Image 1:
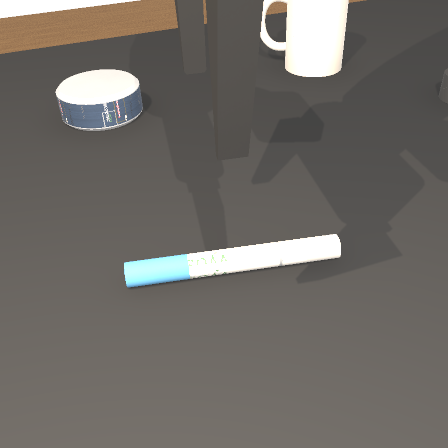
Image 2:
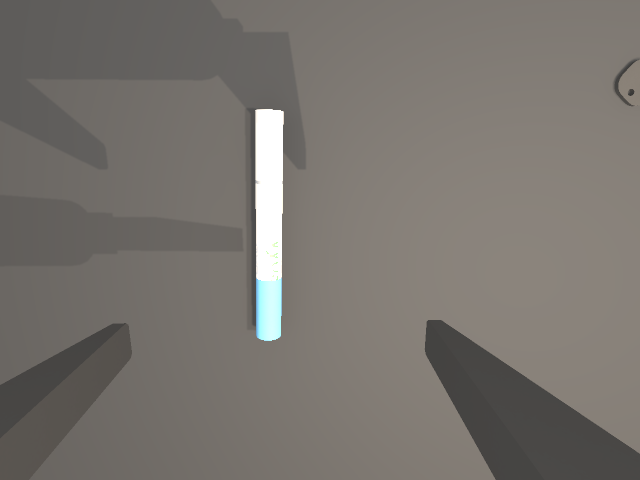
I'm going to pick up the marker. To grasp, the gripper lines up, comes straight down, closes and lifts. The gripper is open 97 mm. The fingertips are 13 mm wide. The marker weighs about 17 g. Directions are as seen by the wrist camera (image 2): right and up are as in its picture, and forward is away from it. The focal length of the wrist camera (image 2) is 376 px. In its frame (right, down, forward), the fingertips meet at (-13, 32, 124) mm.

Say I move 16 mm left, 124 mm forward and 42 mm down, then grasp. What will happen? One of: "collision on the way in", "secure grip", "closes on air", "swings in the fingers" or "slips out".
closes on air
